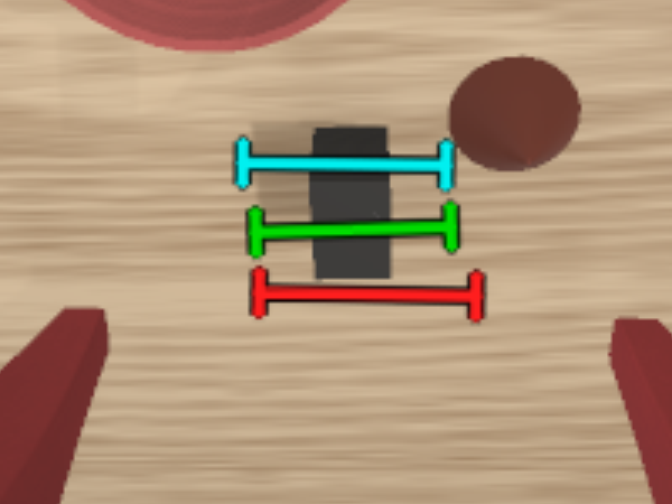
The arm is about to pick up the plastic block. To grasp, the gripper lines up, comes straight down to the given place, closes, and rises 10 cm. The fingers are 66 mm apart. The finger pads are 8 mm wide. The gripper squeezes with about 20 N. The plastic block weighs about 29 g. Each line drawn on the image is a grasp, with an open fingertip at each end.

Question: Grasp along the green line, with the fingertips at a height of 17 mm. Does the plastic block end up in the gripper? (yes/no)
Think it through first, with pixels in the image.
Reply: Open fingertips: (255, 232) and (451, 226)
Way in: clear.
The fingers overlap it by 16 mm from their tips.
Width at the pads: 24 mm
Once gripped, the pads press on it head-on.
Weight: about 29 g
Center of mass: (351, 200), 11 mm horizontally from the middle of where it's gripped
The pads can hold that.
Answer: yes
